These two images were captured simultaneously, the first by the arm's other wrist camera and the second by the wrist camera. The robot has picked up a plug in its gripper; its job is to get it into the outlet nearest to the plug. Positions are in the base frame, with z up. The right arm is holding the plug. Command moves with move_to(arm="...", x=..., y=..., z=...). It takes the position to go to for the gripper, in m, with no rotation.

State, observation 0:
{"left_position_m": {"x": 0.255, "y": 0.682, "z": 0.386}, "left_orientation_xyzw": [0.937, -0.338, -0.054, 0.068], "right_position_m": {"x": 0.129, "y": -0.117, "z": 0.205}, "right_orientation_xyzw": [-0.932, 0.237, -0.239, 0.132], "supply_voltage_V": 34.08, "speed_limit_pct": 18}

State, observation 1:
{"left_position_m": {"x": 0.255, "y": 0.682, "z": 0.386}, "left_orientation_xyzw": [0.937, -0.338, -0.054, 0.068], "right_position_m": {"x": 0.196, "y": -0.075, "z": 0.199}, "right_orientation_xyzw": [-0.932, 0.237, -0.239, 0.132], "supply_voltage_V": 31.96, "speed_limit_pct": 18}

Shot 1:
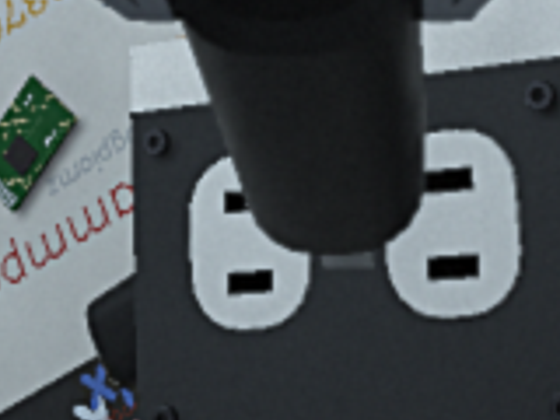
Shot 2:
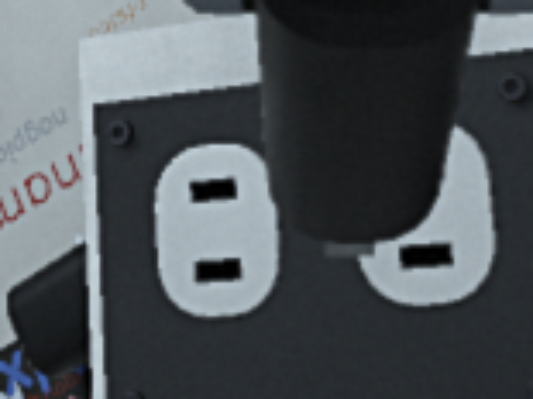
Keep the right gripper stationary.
move_to(arm="right", x=0.196, y=-0.075, z=0.199)
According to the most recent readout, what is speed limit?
18%
